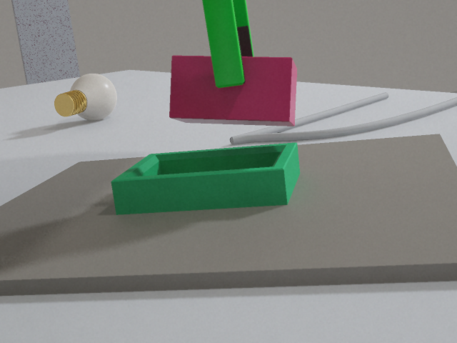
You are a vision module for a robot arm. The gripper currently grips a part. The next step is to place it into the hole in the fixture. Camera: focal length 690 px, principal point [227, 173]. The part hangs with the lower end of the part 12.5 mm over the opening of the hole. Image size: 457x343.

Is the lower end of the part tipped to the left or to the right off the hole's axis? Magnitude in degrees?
9.4 deg left
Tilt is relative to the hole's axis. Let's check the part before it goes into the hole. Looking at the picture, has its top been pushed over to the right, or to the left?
Right
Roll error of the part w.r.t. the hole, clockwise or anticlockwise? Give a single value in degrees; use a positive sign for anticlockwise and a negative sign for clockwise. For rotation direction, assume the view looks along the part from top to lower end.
2.3
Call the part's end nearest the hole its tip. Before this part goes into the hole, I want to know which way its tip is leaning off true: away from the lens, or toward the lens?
Toward the lens
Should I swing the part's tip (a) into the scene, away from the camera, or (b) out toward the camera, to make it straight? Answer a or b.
a
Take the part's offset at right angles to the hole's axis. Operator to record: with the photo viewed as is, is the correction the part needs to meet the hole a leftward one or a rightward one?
Leftward
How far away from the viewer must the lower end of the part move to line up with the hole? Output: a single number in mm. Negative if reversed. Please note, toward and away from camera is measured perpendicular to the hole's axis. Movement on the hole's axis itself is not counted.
2.5
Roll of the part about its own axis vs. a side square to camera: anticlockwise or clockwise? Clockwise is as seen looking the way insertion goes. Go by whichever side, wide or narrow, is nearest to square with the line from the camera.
Clockwise
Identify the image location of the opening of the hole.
[209, 160]
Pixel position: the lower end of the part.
[234, 122]
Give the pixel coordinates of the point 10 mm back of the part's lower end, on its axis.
[235, 93]
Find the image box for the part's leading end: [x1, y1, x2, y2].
[169, 117, 294, 126]
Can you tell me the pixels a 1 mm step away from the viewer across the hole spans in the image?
0.6
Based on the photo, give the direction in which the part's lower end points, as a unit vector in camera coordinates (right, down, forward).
[-0.04, 1.00, 0.01]
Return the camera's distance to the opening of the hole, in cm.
24.1 cm
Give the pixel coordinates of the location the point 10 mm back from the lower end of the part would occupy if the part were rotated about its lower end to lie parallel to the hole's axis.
[230, 93]
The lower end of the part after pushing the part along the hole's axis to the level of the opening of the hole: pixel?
[238, 158]
